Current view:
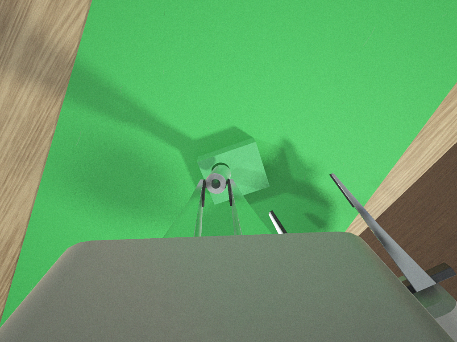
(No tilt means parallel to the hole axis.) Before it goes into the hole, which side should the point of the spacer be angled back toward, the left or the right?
It should be angled back toward the left.

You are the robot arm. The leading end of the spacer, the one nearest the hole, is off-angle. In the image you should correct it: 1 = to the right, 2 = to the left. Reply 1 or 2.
2

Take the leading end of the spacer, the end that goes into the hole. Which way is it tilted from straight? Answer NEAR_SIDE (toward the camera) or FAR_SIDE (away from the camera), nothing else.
FAR_SIDE

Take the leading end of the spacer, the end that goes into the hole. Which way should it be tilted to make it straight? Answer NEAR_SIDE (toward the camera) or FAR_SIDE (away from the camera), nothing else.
NEAR_SIDE

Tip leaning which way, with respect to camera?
Away from the camera.

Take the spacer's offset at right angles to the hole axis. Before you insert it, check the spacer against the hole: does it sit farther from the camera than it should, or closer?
Closer

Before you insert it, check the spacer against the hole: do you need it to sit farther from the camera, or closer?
Farther

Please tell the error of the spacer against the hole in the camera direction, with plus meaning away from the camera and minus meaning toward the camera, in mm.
-1.5 mm
